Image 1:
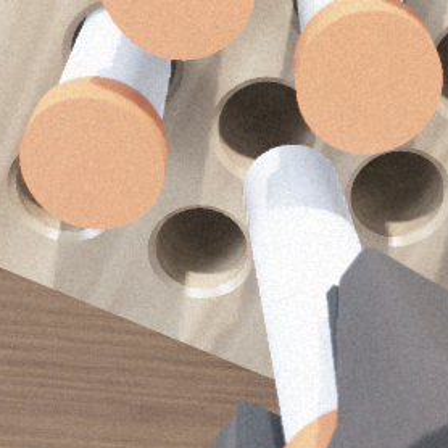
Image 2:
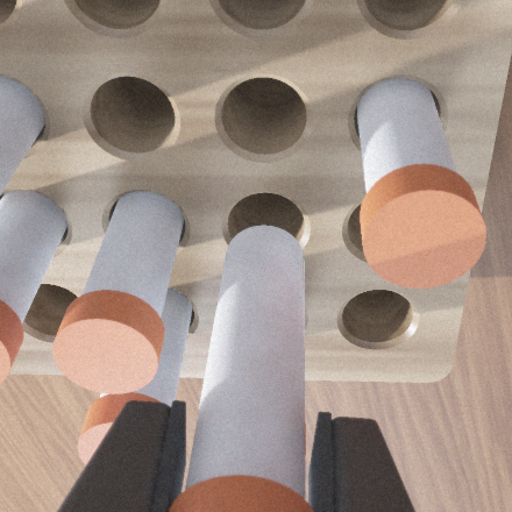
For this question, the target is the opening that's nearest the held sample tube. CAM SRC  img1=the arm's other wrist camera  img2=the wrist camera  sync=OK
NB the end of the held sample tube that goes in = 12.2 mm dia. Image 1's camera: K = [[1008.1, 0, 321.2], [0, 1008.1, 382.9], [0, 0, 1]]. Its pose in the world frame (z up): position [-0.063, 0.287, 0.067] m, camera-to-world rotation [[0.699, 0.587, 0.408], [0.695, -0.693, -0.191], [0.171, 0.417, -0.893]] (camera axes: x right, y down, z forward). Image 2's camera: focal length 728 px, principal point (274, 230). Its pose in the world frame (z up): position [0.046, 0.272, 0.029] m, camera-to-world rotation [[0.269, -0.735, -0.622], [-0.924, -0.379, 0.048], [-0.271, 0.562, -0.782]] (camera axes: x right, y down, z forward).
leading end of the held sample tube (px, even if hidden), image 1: (289, 185)
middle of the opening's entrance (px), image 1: (267, 132)
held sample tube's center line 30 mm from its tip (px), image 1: (325, 327)
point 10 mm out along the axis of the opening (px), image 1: (268, 164)
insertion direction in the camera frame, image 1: [-0.06, -0.60, 0.80]
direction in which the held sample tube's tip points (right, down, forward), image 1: [-0.15, -0.64, 0.75]
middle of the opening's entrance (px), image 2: (265, 228)
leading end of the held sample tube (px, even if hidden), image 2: (265, 256)
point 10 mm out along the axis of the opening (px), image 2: (263, 264)
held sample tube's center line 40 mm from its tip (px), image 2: (249, 447)
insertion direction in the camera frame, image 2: [0.04, -0.58, 0.81]
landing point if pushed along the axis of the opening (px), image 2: (268, 213)
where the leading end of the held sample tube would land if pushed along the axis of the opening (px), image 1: (287, 146)

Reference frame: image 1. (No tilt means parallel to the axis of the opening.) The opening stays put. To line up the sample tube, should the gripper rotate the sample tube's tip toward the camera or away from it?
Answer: Rotate the tip 3.4° away from the camera.

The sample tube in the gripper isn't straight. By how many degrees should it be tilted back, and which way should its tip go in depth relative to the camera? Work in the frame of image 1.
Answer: 3.4°, tip away from the camera

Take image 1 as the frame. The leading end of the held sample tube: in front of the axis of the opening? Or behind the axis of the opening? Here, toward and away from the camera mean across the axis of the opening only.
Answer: behind

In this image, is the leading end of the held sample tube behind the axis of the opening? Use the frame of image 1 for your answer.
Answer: yes

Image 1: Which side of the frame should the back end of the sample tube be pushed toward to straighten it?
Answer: Left

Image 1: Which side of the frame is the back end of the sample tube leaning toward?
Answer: Right

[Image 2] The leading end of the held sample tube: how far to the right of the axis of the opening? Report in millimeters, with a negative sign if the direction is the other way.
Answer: 0.2
